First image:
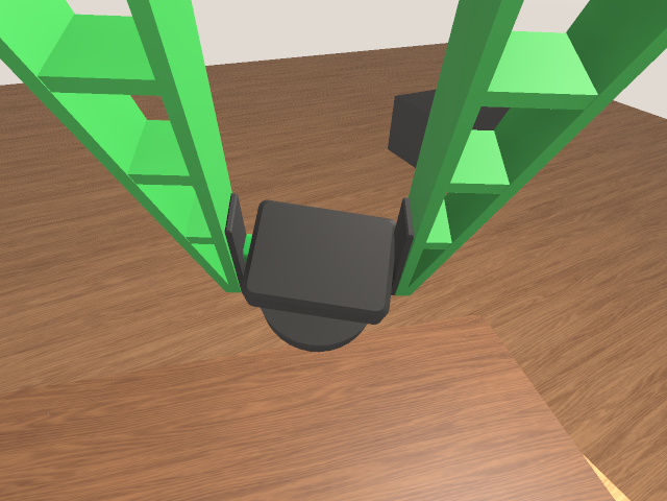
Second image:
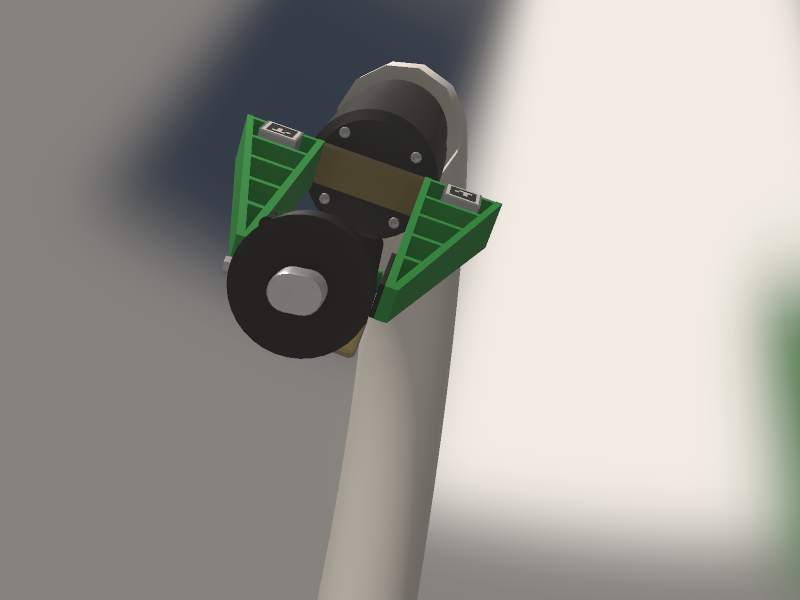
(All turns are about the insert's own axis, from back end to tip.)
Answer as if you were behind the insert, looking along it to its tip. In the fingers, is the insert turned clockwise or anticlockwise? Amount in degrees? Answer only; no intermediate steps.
7 deg clockwise
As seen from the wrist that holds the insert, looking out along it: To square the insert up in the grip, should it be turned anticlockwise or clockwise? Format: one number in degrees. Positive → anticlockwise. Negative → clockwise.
7
